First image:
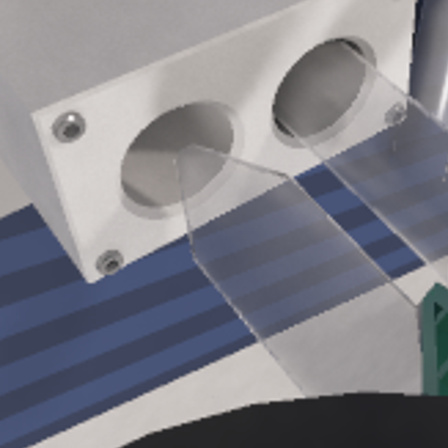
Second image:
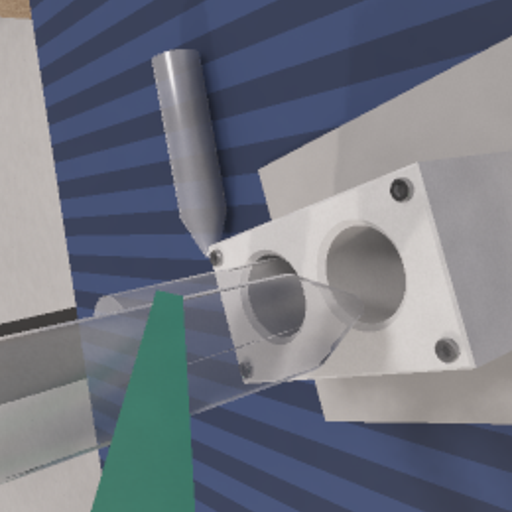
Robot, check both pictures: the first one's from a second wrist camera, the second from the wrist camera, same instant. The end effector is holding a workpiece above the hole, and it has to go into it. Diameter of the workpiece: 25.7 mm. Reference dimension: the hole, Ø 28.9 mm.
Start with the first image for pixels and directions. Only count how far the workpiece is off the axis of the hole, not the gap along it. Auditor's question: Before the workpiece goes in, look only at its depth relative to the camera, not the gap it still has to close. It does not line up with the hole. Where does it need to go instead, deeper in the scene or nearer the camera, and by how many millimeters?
Deeper in the scene, 8 mm
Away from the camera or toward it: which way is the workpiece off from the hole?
toward
